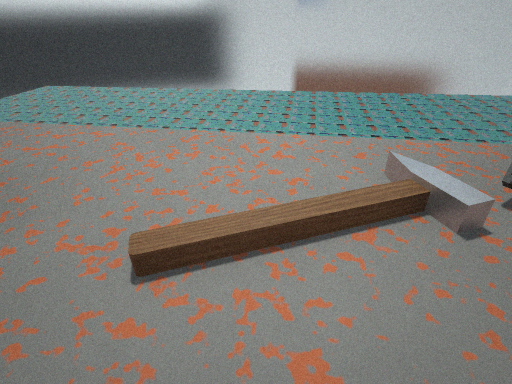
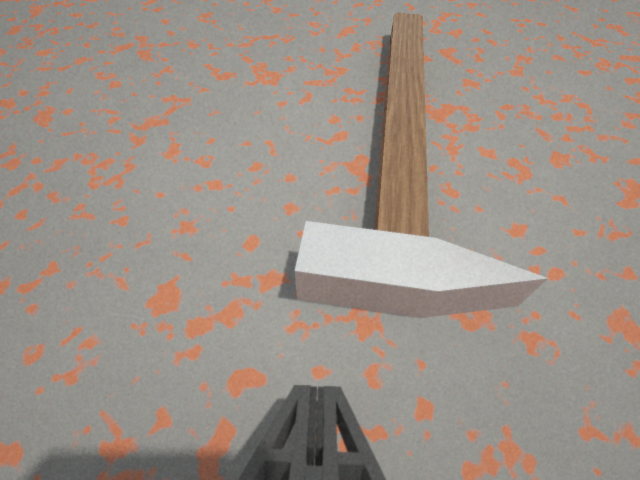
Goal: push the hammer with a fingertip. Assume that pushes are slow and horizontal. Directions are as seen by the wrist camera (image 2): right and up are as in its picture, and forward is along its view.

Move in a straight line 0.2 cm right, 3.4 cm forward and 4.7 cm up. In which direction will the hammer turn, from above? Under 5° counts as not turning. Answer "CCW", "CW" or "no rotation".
CW
